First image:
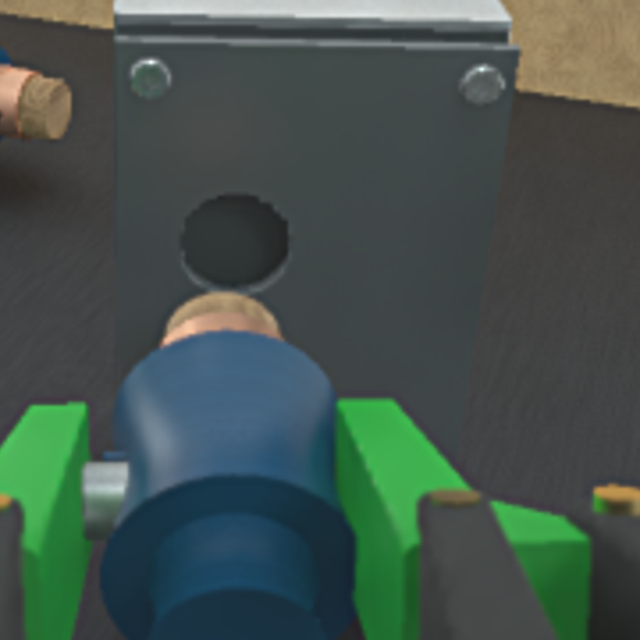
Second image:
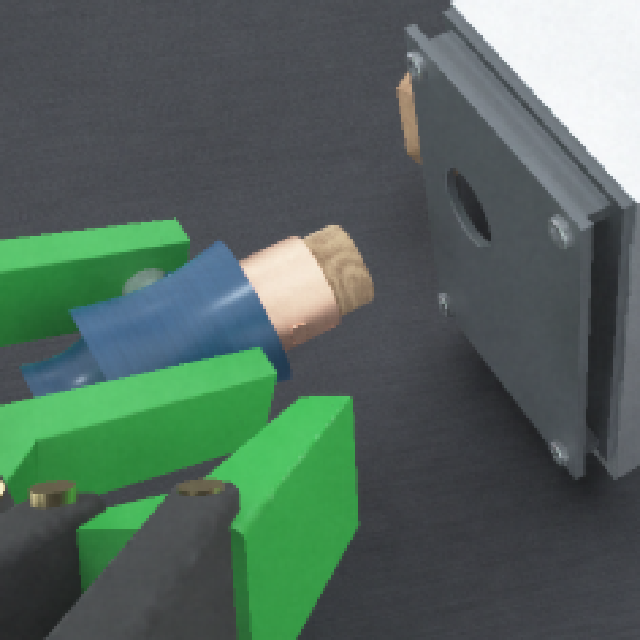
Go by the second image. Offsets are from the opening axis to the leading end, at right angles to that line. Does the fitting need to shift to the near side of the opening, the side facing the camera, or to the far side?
near
